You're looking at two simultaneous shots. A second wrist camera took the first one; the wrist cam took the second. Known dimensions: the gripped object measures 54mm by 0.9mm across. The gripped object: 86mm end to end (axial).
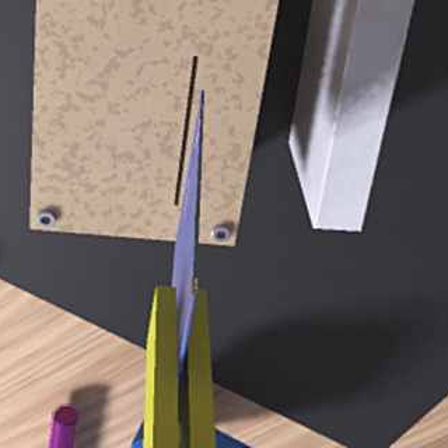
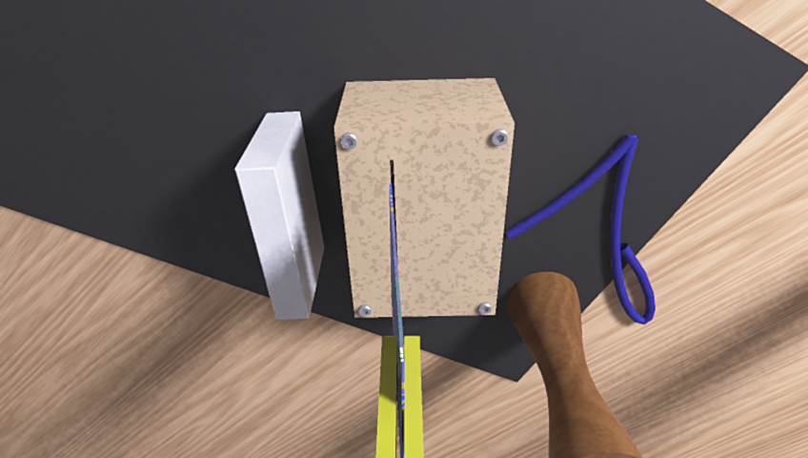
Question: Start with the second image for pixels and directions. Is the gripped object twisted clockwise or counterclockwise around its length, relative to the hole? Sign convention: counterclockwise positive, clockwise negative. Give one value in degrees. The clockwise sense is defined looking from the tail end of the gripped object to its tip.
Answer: -1
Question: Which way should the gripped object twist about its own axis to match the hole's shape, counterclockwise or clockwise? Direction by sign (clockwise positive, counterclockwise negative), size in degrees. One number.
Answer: -1
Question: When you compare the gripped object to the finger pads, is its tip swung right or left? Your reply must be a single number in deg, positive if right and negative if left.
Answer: -3
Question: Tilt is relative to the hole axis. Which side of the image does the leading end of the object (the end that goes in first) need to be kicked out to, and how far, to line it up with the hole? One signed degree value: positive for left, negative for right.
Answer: -3°
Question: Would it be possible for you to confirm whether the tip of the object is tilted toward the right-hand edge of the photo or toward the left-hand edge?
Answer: It is tilted toward the left-hand edge.
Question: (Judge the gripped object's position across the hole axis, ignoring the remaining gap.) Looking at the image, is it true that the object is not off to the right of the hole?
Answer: Yes
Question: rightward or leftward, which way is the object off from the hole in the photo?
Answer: leftward
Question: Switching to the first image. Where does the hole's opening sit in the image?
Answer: (185, 134)
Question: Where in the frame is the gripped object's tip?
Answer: (189, 171)
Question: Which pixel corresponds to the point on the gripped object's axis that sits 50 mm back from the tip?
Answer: (182, 281)
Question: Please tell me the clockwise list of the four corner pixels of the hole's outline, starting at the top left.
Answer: (193, 58), (198, 58), (178, 203), (174, 203)
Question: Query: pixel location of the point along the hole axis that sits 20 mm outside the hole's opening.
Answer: (186, 167)
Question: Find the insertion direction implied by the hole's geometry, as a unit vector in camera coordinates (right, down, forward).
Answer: [-0.02, -0.46, 0.89]
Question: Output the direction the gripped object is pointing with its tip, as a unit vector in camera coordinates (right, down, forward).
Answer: [0.04, -0.45, 0.89]
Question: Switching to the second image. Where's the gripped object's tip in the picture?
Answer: (391, 242)
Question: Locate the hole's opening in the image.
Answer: (394, 216)
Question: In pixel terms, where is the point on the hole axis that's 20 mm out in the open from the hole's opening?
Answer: (393, 243)
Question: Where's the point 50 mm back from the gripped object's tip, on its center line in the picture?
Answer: (396, 332)
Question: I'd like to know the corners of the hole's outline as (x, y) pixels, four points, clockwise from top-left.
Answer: (389, 161), (393, 161), (397, 263), (394, 264)
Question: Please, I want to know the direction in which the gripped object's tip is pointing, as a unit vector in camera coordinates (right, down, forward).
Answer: [-0.06, -0.56, 0.83]
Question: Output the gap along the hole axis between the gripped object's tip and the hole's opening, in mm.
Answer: 20.7 mm
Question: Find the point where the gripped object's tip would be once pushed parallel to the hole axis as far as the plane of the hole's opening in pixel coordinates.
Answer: (392, 214)
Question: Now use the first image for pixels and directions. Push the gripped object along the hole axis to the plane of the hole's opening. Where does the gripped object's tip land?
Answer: (187, 137)
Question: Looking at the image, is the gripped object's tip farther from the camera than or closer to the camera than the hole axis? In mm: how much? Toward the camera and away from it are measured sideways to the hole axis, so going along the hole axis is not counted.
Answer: farther, 1.1 mm
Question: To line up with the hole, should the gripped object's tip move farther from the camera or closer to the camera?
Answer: closer
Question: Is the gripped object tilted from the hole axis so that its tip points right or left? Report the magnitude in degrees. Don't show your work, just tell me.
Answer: right, 3°
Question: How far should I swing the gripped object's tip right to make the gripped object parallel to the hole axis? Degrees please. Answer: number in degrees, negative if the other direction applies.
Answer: -3
